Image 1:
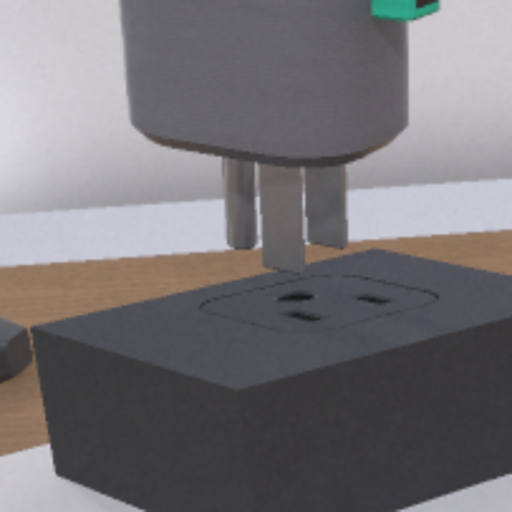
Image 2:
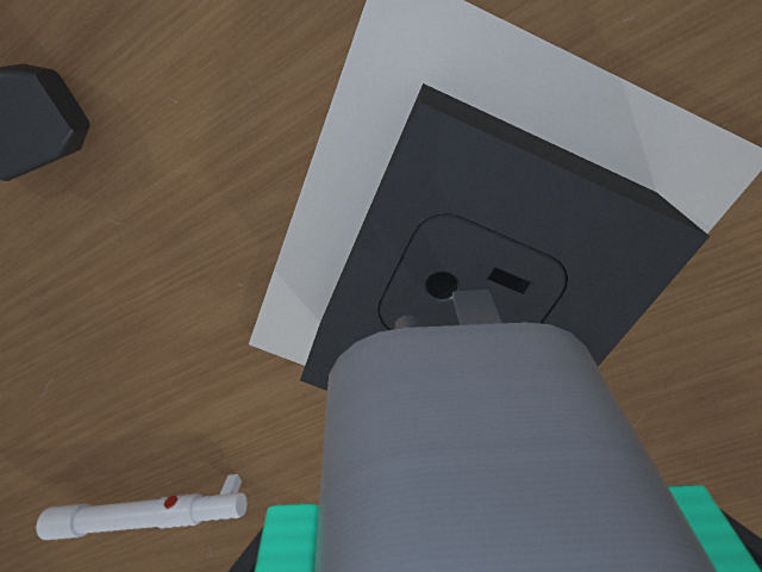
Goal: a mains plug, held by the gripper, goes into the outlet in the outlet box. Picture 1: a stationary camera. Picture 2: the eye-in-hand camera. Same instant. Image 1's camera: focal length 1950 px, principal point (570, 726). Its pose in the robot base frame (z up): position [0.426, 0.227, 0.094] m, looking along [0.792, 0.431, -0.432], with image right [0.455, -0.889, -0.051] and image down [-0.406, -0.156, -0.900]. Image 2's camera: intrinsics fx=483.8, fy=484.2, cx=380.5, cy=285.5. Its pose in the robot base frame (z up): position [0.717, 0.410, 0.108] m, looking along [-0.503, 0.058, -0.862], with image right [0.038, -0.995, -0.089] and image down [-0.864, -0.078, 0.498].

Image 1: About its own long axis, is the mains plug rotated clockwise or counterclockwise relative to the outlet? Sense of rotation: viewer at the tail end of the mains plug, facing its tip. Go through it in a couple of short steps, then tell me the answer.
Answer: Across its tip, its midline runs from (229, 243) to (324, 261)
Matched to the outlet, that would run from (245, 237) to (308, 267)
So it's rolled about 24° counterclockwise
Answer: Counterclockwise

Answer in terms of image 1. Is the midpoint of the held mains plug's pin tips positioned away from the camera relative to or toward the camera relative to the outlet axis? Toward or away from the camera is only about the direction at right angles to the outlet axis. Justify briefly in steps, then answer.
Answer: Image 1: tip at (276, 252), outlet at (318, 301)
Image 2: tip at (439, 322), outlet at (469, 298)
Let g be the gap along the axis, d the offset away from image 1's camera, and s the offset to the right in image 1
s ≈ -5.4 mm
In image 1 it looks 7.7 mm out along the axis: 0.97 g + 0.22 d = 7.7
In image 2 it looks 3.7 mm out along the axis: 0.52 g - 0.79 d - 0.32 s = 3.7
Solving: g = 7.4 mm, d = 2.4 mm
Answer: Away

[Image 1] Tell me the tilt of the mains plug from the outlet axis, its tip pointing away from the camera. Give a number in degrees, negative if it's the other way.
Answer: 7

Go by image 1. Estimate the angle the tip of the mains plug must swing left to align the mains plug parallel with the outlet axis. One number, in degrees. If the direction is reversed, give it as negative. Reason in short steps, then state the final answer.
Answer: Tip at (276, 252)
30 mm back along its center line: (266, 45)
If it were straight, that would be at (252, 41)
The difference has a component of 14.2 px right
At about 7.08 px/mm, that's 14.2 / 7.08 = 2.0 mm
Its tail end leans asin(2.0 / 30) = 4° that way, so its tip points left
Answer: -4
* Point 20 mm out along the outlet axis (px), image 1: (303, 165)
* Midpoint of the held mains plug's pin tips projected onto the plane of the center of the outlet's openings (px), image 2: (438, 301)
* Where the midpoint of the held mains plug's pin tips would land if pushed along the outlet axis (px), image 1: (282, 301)

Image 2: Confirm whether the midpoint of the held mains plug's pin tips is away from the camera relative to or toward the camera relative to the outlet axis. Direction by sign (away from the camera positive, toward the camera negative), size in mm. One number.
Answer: 0.1
